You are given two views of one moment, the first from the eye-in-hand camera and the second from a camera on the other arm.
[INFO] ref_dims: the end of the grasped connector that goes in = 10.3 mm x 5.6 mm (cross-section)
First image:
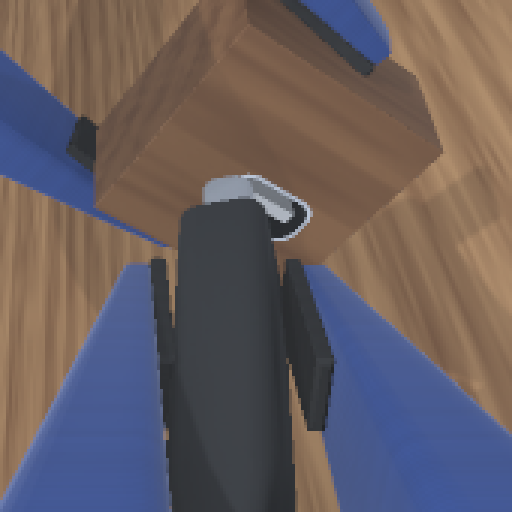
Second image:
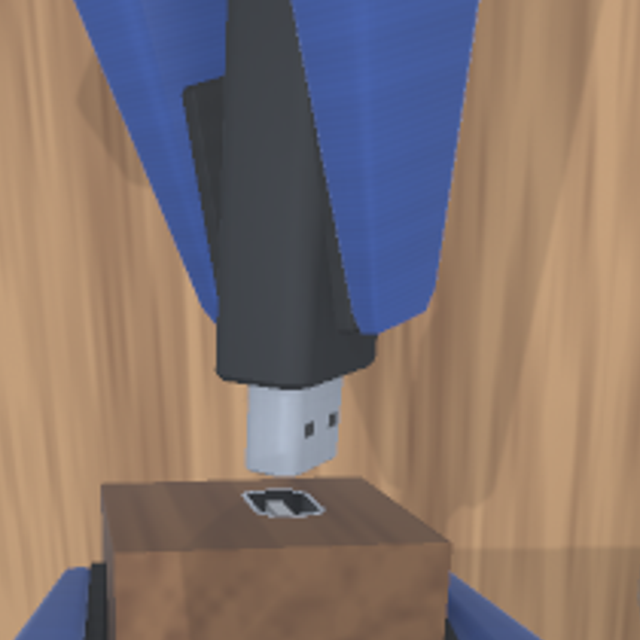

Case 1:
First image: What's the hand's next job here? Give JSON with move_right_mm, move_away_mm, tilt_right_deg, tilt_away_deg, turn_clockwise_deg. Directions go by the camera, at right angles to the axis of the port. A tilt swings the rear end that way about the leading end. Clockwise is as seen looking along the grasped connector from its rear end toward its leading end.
{"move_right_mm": 3.6, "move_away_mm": 4.4, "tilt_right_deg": 4, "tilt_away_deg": 4, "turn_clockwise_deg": -41}

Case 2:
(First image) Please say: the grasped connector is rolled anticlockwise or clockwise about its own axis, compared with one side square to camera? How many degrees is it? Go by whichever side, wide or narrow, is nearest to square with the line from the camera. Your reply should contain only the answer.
anticlockwise, 10°

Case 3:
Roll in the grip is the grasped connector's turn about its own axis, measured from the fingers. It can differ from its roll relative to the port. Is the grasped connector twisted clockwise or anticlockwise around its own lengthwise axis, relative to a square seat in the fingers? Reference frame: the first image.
anticlockwise
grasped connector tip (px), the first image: (233, 212)
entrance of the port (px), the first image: (264, 208)
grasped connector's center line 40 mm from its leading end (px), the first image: (234, 489)
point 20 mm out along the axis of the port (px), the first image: (282, 326)
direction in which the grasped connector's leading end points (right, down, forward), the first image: [0.09, -0.68, 0.73]
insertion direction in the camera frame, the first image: [0.01, -0.72, 0.70]
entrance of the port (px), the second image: (282, 502)
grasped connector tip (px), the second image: (291, 462)
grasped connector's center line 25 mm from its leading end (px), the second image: (310, 170)
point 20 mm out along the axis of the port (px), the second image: (289, 293)
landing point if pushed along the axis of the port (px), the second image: (289, 515)
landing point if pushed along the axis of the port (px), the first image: (229, 184)
